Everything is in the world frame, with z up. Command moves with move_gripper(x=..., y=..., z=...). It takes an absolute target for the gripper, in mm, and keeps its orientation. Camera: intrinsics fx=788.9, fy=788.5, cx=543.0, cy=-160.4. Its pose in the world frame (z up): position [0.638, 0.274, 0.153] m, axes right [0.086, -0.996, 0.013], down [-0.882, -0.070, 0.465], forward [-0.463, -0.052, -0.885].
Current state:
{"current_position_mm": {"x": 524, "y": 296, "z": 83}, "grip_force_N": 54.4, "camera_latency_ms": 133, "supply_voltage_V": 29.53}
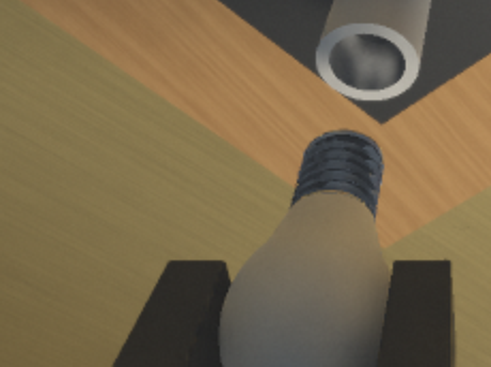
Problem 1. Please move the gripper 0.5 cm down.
move_gripper(x=524, y=296, z=78)
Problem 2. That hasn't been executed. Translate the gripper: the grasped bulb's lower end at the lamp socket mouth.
move_gripper(x=524, y=296, z=60)
